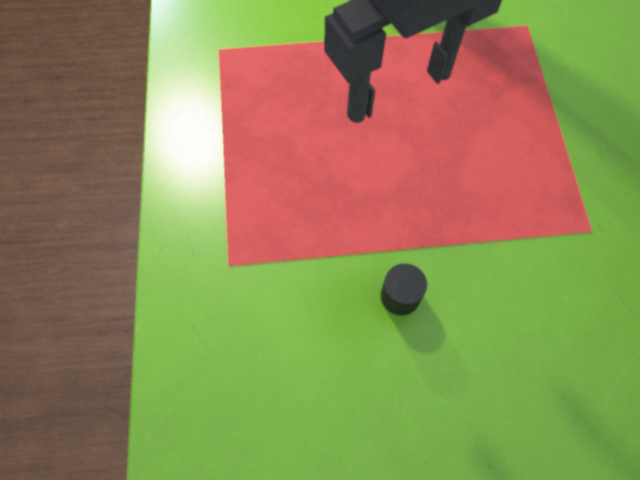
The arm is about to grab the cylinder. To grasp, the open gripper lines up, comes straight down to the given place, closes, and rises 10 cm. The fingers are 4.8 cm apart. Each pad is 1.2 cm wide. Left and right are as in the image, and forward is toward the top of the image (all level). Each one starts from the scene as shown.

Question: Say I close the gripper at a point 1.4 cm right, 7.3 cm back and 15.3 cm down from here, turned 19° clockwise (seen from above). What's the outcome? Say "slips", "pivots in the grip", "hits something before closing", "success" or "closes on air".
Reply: success

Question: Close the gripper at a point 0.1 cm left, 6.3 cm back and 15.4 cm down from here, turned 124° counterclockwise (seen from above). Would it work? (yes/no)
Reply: no

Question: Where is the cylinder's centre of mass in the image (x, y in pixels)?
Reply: (403, 289)
